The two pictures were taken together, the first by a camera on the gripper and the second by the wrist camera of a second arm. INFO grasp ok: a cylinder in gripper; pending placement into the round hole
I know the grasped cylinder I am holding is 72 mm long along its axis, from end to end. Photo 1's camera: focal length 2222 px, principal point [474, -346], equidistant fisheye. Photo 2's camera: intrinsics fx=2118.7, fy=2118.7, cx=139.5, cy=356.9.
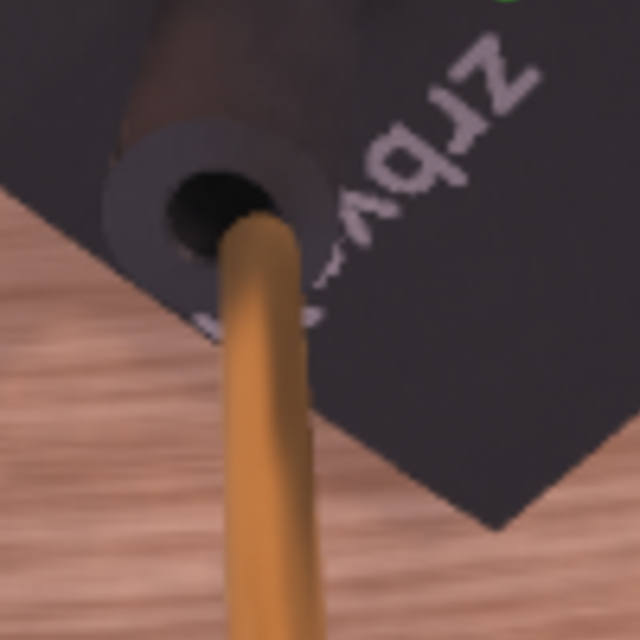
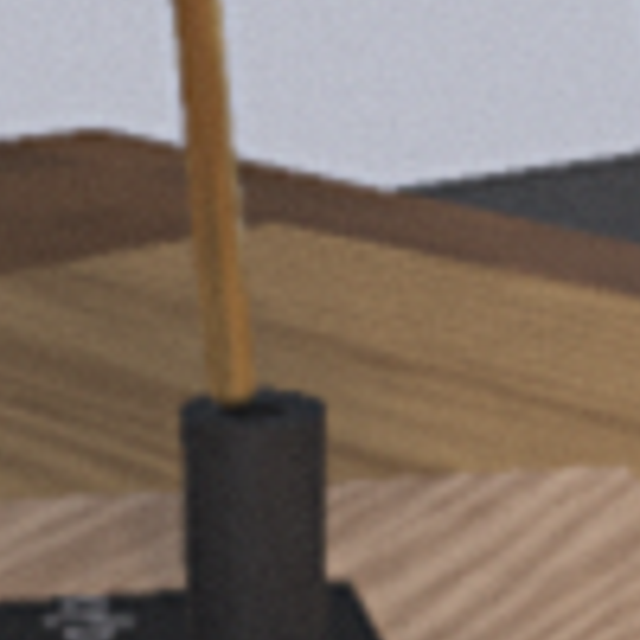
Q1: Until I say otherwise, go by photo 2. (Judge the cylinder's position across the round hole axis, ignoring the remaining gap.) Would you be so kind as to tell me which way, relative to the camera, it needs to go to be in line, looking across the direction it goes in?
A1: Away from the camera
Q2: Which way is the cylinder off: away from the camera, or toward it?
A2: toward
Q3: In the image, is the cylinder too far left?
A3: Yes
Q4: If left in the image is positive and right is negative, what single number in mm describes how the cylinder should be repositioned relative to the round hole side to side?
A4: -2.2 mm
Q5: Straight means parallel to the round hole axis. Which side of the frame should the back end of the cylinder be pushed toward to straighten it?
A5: Right
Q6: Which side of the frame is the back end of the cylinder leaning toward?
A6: Left
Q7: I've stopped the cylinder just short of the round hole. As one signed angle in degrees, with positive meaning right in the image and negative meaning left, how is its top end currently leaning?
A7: -3.8°
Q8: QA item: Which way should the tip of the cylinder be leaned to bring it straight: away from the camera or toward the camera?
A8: The tip should be leaned 4.9° toward the camera.
